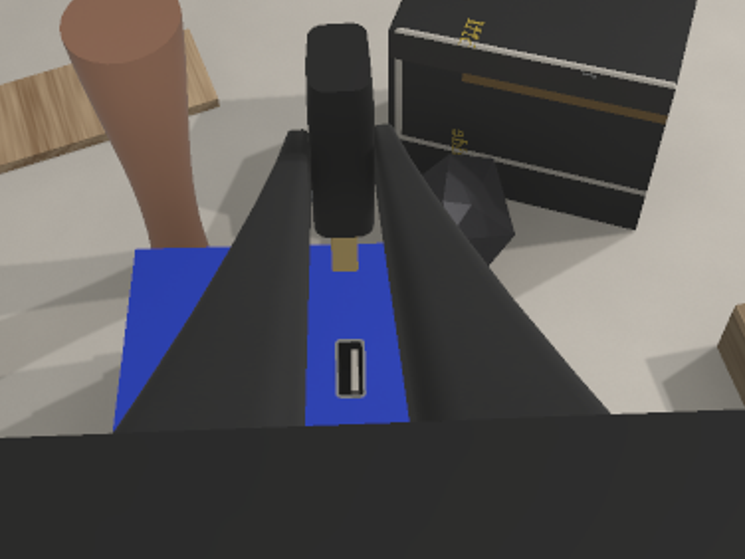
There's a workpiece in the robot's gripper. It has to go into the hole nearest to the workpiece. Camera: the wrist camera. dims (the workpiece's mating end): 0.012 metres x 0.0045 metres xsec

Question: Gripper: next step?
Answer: Swing the workpiece's upper end 2° closer to the camera, pivoting on its leading end. Turn it 2° clockwise, as seen from its upper end. Move the workpiece 1.2 mm closer to the camera. Then push it straight in.
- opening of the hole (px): (350, 368)
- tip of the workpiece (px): (343, 244)
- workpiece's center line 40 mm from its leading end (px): (339, 85)
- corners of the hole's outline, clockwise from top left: (338, 341), (362, 341), (363, 395), (338, 395)
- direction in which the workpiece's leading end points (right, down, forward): [0.09, 0.64, 0.76]
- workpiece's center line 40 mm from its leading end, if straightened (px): (334, 92)
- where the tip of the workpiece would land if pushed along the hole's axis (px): (351, 362)
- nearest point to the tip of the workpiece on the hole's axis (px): (342, 250)
